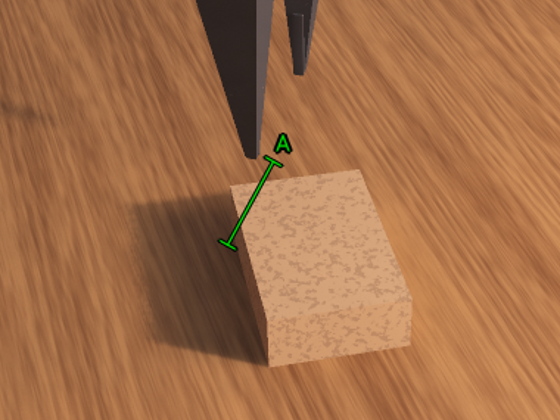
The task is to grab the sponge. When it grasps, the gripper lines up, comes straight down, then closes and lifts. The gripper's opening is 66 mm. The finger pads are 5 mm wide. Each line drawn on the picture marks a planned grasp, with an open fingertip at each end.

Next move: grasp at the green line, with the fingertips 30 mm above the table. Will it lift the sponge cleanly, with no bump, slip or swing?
No
